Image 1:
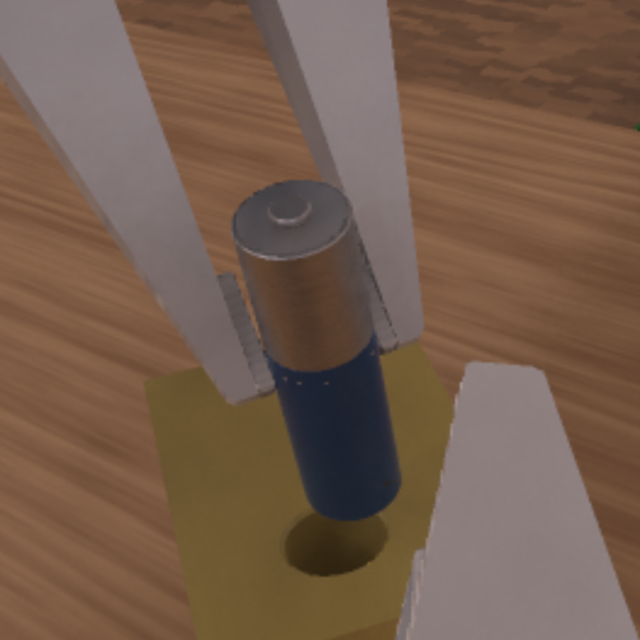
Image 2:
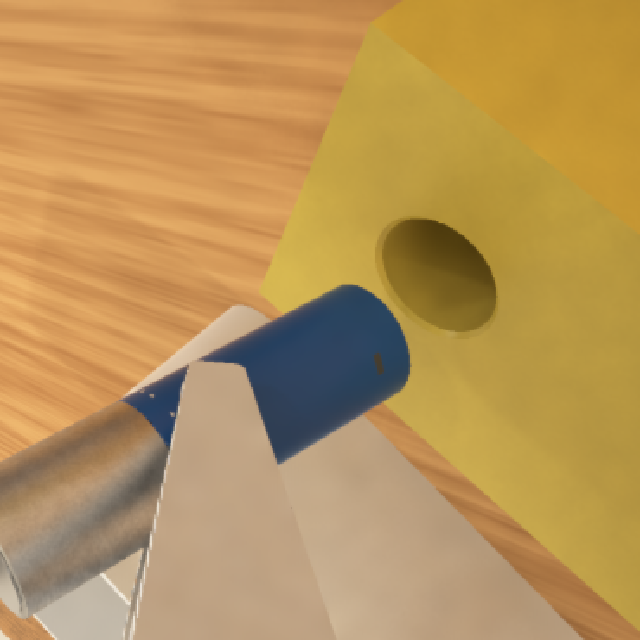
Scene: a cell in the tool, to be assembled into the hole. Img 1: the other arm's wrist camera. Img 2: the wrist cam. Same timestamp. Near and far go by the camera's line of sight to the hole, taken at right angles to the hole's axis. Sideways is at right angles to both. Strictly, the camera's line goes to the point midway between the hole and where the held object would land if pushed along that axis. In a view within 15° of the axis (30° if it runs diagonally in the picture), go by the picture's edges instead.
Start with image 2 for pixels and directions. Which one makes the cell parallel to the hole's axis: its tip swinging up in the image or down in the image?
Up

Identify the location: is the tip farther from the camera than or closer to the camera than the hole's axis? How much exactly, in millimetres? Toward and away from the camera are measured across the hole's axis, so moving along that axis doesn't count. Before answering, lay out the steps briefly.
Image 2: tip at (367, 339), hole at (434, 279)
Image 1: tip at (353, 483), hole at (335, 536)
Let g be the gap along the axis, d the offset away from image 2's camera, and s the offset downward in image 2
s ≈ -0.2 mm
In image 2 it looks 10.2 mm out along the axis: 0.75 g + 0.66 d = 10.2
In image 1 it looks 4.3 mm across the axis (right is positive): 1.0 d + 0.06 s = 4.3
Solving: g = 9.8 mm, d = 4.3 mm
So: Farther, 4.3 mm
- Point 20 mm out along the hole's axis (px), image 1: (311, 432)
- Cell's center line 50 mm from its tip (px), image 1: (291, 216)
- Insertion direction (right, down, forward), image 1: [0.10, 0.78, 0.62]
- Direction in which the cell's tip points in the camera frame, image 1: [0.07, 0.64, 0.76]
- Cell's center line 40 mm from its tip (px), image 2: (75, 503)
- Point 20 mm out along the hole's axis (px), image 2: (329, 378)
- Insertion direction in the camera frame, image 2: [0.67, -0.59, 0.44]
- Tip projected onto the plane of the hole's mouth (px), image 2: (415, 294)
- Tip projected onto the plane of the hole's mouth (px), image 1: (363, 532)
